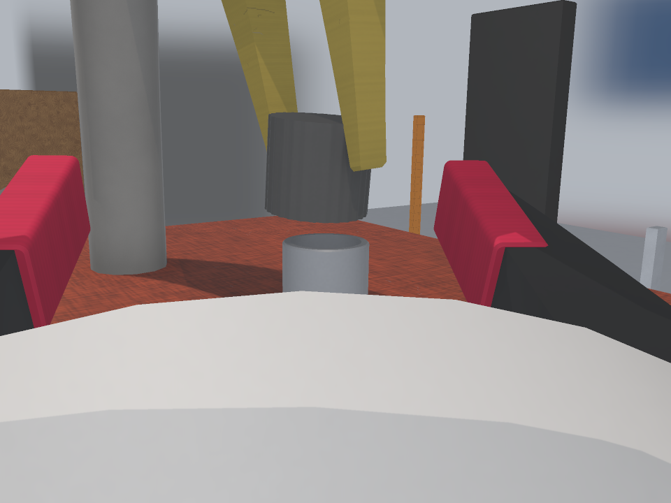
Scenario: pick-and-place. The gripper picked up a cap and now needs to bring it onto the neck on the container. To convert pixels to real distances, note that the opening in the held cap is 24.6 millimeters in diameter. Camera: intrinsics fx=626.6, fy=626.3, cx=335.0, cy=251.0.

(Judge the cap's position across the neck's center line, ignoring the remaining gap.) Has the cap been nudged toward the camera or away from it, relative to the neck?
Away from it
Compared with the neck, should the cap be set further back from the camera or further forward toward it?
Further forward
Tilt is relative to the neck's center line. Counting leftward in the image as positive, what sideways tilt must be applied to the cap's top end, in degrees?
3°
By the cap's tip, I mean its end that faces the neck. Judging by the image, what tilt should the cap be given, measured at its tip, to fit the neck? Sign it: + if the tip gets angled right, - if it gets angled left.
3°
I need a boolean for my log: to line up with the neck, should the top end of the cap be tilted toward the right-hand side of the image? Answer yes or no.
no
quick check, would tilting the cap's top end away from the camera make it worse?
no
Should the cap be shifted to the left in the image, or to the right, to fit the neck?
It should be shifted to the right.
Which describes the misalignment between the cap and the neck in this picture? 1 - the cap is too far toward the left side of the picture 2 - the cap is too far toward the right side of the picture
1
